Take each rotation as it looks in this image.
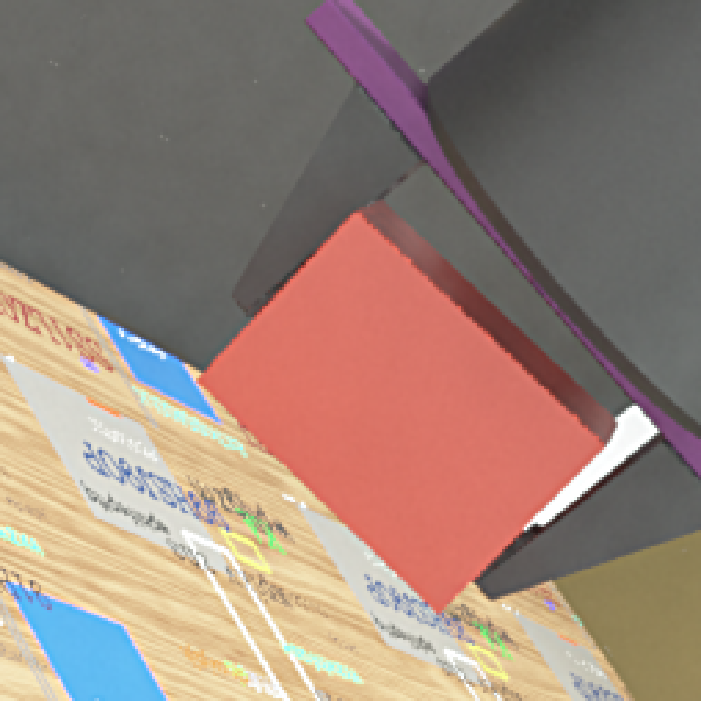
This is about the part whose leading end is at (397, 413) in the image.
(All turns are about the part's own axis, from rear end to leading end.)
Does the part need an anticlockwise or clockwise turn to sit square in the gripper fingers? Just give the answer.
Clockwise
